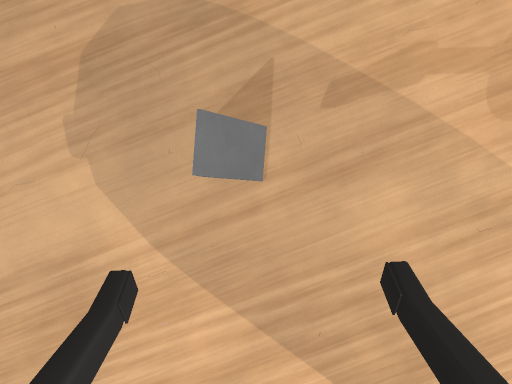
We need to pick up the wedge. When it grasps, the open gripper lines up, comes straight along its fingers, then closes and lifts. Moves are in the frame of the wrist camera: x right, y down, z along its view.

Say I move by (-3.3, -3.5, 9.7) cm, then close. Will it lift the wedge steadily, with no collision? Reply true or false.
false

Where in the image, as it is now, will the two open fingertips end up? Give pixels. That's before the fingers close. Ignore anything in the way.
(137, 197) and (288, 192)

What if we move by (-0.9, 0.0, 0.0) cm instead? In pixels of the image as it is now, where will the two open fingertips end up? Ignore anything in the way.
(113, 280) and (361, 272)

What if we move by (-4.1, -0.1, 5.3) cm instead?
(98, 256) and (281, 250)
